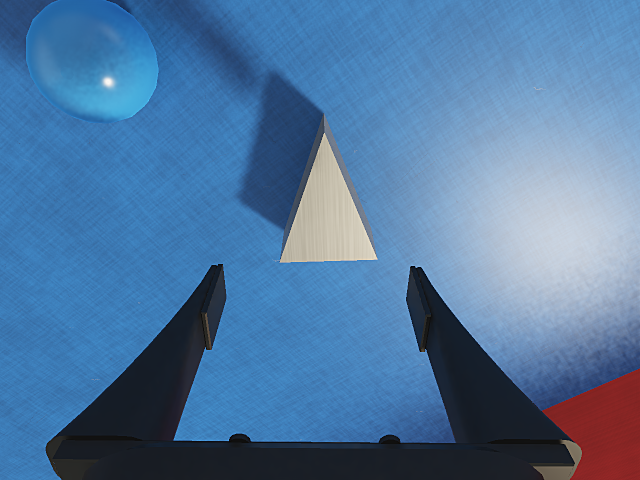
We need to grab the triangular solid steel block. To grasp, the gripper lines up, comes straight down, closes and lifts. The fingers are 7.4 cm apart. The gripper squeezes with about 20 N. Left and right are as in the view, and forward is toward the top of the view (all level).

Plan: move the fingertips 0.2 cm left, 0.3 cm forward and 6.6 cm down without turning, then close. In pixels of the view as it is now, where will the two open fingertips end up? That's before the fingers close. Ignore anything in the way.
(243, 204) and (383, 206)

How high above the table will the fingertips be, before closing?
2.7 cm

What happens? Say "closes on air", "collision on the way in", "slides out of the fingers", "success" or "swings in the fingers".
success
